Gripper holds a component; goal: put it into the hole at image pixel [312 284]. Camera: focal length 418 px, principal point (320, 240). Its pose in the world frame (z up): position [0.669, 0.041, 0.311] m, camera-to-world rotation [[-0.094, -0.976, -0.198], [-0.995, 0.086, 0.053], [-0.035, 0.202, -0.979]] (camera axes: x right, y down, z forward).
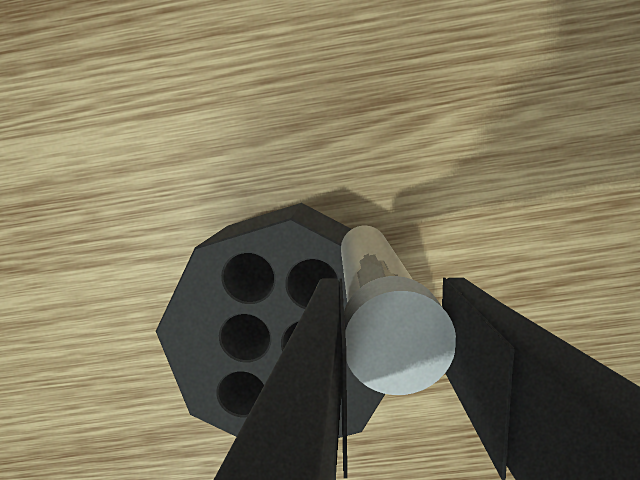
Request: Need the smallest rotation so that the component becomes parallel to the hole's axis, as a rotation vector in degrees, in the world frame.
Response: [-1, 0, 0]
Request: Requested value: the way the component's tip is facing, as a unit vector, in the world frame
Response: [0.00, 0.01, -1.00]
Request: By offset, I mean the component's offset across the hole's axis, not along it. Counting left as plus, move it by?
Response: 25.0 mm
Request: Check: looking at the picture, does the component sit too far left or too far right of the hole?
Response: Too far right
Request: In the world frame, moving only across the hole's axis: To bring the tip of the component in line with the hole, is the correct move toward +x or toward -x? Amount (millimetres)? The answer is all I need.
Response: -x, 17.9 mm
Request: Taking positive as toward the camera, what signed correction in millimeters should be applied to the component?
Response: -19.5 mm
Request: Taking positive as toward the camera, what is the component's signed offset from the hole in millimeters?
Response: +19.5 mm
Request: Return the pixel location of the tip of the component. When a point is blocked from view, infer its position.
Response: (364, 247)
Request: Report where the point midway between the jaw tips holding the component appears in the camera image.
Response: (391, 321)
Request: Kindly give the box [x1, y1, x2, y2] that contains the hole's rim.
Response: [287, 259, 338, 308]
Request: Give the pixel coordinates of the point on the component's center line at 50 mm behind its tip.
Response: (375, 279)
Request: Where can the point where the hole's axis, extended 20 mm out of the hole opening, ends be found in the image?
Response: (310, 298)
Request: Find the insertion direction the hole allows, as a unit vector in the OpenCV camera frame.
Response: [0.04, -0.20, 0.98]
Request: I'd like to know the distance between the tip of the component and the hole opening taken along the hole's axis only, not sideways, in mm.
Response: 7.3 mm
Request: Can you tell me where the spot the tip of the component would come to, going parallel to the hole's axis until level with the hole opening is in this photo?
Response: (363, 244)
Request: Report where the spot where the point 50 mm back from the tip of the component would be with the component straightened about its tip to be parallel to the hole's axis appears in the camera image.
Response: (373, 279)
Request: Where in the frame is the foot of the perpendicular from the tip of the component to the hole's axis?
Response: (311, 289)
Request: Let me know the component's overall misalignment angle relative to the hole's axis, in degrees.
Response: 1 deg
